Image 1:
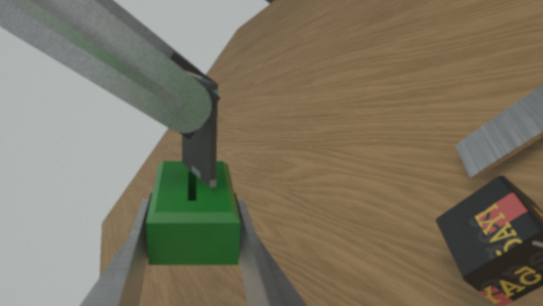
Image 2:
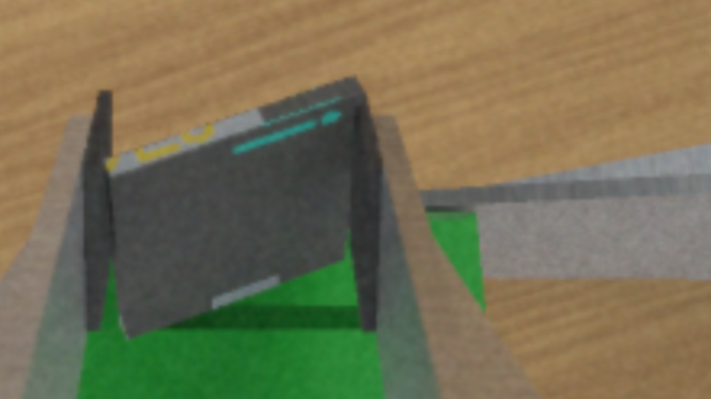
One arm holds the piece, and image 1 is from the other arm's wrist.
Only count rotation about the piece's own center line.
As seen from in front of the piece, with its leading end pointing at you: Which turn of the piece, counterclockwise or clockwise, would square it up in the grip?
Counterclockwise
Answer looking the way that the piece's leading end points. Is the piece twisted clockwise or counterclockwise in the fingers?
Counterclockwise
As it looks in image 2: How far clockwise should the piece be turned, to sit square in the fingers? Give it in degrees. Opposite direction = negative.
22
